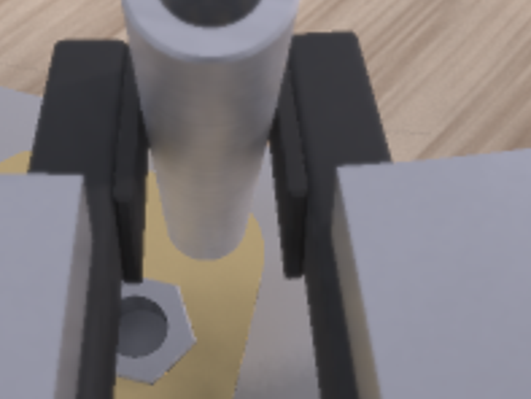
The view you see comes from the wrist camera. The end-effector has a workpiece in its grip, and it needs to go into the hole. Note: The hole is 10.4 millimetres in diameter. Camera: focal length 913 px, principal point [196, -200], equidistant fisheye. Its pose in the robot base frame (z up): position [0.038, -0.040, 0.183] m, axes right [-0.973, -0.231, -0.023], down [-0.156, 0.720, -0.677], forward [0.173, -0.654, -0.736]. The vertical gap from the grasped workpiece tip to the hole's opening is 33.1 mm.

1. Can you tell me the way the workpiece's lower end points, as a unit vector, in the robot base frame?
[0.04, -0.09, -1.00]
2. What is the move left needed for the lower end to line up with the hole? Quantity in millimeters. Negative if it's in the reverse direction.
11.6
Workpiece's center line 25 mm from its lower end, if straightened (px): [203, 155]
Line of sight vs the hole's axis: 11 deg
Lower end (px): [206, 222]
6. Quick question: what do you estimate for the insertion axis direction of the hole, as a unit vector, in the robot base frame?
[0.00, 0.00, -1.00]
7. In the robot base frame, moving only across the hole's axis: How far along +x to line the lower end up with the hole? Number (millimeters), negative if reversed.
9.4
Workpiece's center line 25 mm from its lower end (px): [207, 177]
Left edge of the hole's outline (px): [101, 325]
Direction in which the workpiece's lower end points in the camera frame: [0.01, 0.60, 0.80]
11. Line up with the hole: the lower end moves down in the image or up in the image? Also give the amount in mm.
8.3 mm down
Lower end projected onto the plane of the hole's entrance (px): [209, 277]
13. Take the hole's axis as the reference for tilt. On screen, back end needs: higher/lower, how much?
Higher, 5°
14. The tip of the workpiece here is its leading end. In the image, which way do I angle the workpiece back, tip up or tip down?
Tip down
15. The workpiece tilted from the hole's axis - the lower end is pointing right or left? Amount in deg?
1 deg left
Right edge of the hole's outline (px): [168, 327]
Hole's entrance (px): [134, 326]
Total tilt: 5 deg
